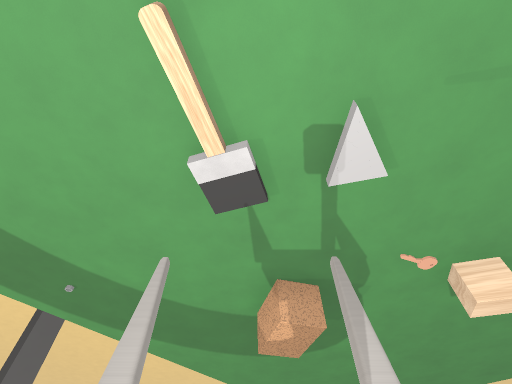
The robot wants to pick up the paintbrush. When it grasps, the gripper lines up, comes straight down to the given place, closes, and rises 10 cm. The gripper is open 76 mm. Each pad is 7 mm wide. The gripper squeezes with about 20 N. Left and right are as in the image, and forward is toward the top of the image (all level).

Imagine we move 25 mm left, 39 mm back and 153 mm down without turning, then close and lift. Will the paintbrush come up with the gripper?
Yes

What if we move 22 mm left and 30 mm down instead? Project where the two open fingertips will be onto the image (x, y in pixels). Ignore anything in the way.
(141, 216) and (279, 216)

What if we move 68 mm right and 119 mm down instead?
(288, 136) and (384, 136)

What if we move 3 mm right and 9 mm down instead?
(178, 245) and (331, 245)

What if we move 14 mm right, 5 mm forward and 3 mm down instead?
(197, 248) and (360, 248)
